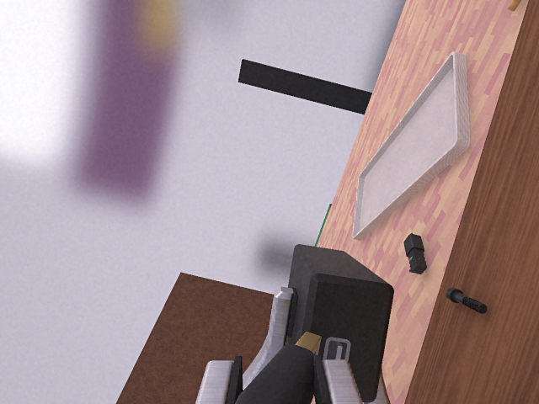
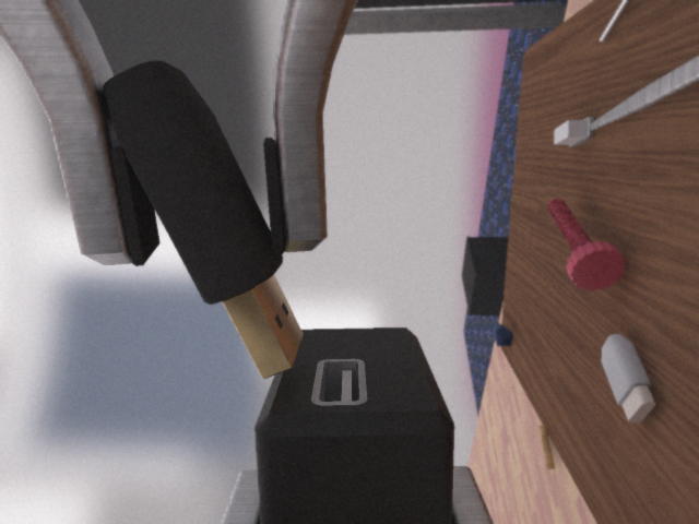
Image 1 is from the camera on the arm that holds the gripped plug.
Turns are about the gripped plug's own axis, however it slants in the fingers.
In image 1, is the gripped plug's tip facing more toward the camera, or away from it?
Away

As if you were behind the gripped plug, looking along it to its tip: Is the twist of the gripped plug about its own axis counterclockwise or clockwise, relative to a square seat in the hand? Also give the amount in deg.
12 deg clockwise

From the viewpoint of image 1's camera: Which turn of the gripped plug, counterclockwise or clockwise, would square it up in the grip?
Counterclockwise
